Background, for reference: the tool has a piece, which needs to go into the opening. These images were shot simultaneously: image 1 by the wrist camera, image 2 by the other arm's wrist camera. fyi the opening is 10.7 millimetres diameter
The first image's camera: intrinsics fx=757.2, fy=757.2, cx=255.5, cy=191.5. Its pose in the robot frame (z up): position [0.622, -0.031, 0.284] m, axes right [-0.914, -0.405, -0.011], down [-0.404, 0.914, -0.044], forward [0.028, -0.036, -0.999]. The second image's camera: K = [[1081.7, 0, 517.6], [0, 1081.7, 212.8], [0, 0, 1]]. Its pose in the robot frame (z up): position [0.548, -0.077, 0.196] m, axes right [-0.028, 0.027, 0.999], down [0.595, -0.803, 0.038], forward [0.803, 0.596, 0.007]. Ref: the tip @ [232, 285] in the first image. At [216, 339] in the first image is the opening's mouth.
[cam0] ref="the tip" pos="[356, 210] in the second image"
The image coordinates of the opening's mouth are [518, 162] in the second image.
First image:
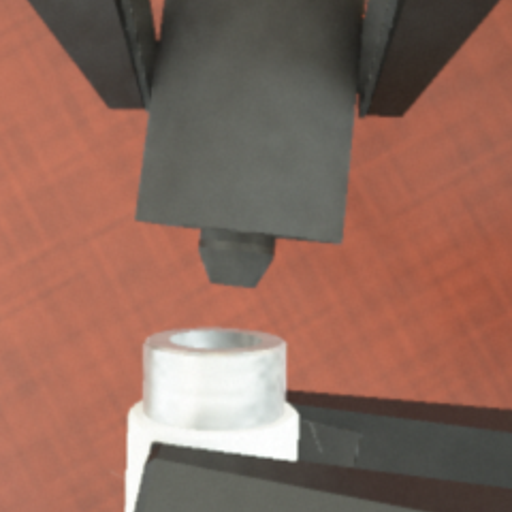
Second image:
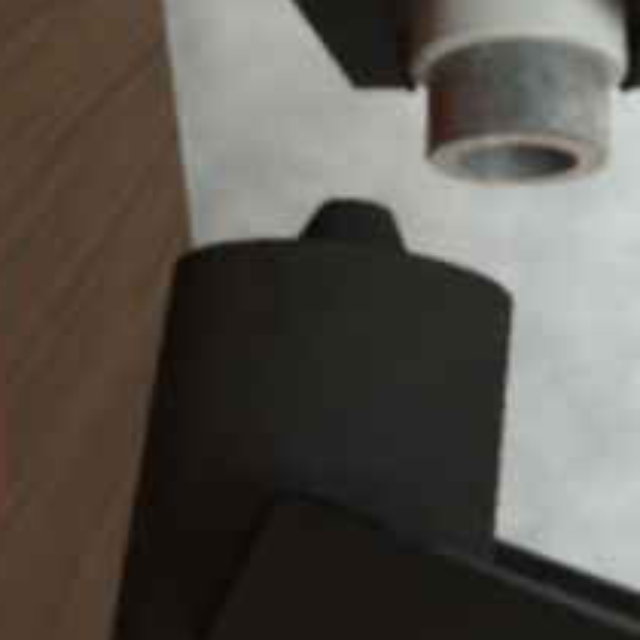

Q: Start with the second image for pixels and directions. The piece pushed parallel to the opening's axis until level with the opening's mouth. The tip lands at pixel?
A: [358, 157]
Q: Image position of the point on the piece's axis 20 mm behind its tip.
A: [327, 447]
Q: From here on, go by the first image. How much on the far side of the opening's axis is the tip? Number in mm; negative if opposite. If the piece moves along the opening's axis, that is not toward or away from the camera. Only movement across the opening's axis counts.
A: 14
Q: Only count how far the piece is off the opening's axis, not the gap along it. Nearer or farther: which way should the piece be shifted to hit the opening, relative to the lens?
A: Nearer
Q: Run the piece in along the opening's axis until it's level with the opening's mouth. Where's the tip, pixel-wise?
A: [231, 320]
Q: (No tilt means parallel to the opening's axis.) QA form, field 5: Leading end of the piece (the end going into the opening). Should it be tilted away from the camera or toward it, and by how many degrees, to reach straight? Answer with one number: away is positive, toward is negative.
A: 4°
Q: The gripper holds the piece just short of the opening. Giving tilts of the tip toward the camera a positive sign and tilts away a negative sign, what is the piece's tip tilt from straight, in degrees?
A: +4°
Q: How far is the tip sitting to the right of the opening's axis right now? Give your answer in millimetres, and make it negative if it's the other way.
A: 2
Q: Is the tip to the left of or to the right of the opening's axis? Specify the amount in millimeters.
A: right, 2 mm
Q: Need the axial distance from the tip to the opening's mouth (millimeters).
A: 5 mm
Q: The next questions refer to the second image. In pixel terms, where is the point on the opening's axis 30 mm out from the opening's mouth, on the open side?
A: [518, 516]
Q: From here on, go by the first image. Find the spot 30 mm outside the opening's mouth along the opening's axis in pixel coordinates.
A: [223, 80]
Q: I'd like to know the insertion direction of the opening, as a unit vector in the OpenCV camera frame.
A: [-0.03, 1.00, -0.01]
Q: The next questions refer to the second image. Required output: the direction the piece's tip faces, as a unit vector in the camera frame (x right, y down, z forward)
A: [0.07, -0.94, 0.33]
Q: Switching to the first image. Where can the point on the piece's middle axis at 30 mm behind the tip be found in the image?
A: [257, 66]
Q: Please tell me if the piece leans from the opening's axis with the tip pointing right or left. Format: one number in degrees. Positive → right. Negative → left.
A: -5
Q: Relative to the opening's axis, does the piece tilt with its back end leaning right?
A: yes
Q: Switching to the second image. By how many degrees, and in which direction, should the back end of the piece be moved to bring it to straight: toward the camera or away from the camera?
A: 5°, away from the camera
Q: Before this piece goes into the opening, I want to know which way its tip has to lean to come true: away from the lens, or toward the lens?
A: Toward the lens
